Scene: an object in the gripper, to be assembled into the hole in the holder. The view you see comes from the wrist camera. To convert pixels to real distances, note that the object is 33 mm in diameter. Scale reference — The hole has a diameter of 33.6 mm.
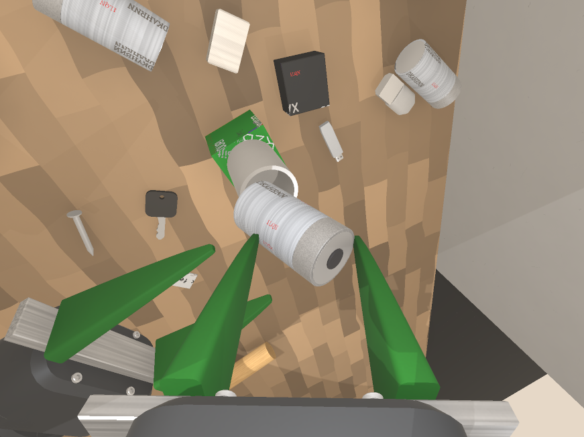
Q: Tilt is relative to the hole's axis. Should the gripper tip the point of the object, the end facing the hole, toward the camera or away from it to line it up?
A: Away from it
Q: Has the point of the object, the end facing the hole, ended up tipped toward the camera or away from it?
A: Toward the camera
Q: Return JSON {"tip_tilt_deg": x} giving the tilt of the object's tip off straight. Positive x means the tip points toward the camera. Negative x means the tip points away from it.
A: {"tip_tilt_deg": 12.3}
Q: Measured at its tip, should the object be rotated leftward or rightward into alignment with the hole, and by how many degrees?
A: Rightward, 21.8°
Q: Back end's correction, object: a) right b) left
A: b
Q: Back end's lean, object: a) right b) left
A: a
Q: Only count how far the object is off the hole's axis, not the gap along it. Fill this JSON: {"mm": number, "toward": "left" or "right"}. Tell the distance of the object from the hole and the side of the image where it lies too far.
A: {"mm": 11.0, "toward": "left"}
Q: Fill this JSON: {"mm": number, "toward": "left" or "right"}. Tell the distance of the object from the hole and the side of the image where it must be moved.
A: {"mm": 11.0, "toward": "right"}
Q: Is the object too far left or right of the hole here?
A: left
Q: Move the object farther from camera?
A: Yes
